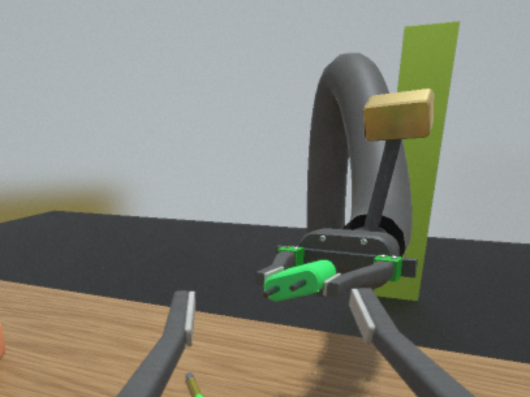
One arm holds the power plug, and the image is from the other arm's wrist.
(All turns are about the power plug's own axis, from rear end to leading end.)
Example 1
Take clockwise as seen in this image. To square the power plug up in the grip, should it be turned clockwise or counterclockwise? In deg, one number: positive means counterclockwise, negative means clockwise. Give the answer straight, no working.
-20
